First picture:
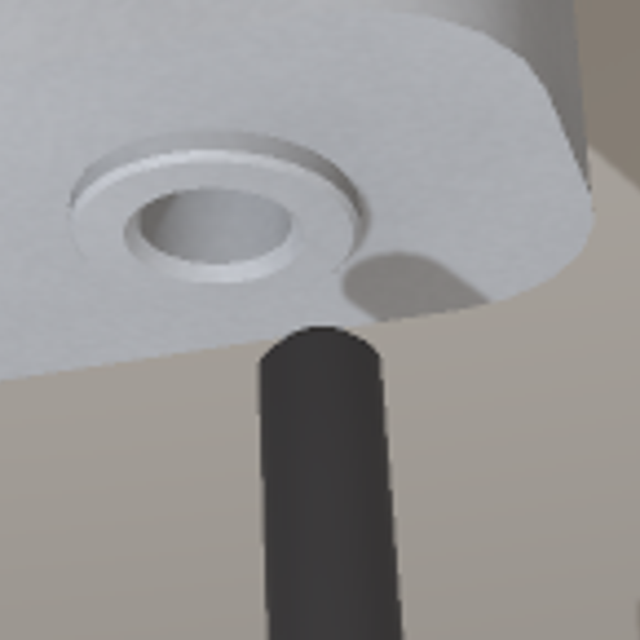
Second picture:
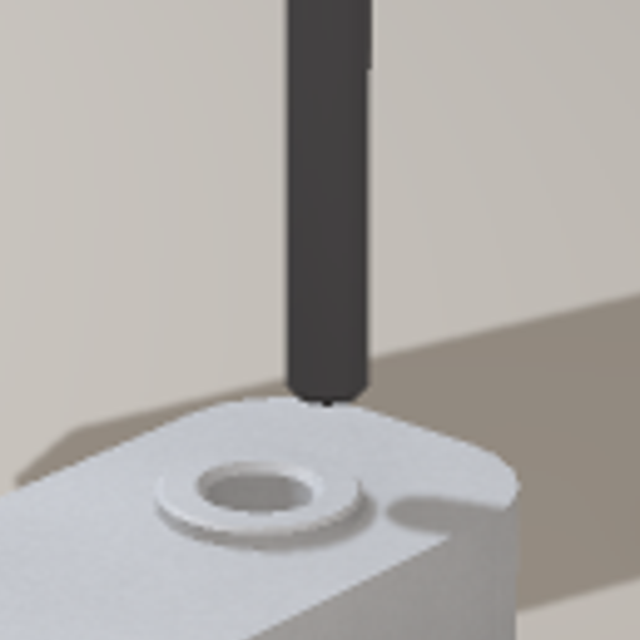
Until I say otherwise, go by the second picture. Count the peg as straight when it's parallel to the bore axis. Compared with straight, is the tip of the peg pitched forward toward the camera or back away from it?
The tip is pitched forward toward the camera.

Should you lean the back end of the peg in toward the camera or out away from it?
toward

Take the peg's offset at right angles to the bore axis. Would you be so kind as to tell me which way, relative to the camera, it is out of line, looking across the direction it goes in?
Away from the camera

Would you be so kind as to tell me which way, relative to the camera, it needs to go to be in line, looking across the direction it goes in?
Toward the camera

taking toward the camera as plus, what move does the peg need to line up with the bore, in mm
+3 mm

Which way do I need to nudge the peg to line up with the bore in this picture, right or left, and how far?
Left, 5 mm

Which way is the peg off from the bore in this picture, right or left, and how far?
Right, 5 mm
